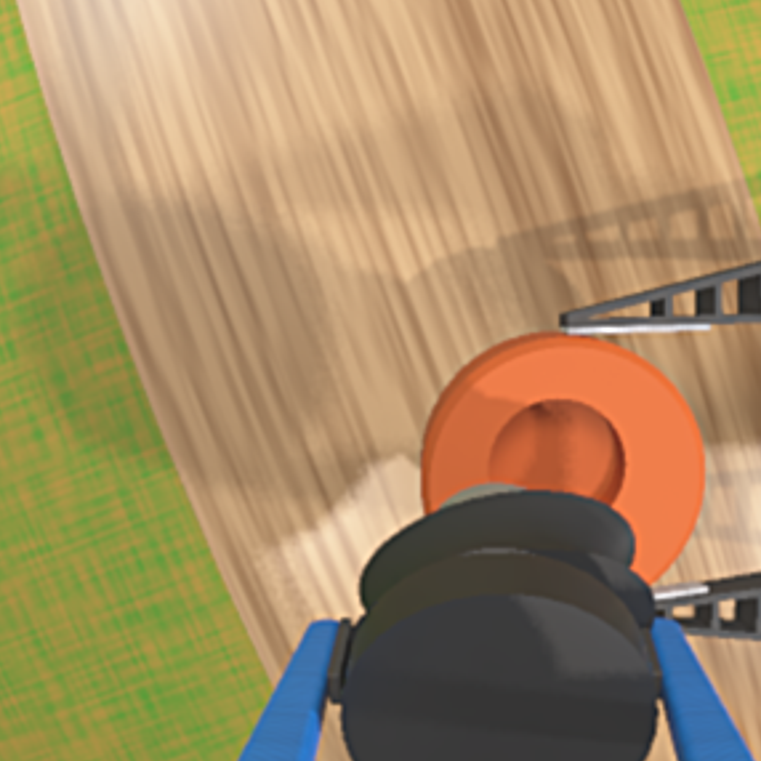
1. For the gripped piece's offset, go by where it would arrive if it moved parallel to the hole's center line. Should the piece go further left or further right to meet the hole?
right
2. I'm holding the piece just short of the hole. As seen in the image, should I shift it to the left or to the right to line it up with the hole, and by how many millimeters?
To the right, 18 mm
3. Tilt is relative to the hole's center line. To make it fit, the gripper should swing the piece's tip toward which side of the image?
Left
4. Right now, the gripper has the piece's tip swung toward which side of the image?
Right
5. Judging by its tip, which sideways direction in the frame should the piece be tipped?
Left
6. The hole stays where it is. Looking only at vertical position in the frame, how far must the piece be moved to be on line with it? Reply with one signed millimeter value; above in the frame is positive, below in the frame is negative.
+9 mm
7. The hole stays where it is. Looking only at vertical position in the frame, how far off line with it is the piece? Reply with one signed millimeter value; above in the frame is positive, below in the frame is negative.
-9 mm
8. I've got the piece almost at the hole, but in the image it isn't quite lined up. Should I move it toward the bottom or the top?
top
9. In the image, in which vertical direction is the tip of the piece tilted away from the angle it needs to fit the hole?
Up
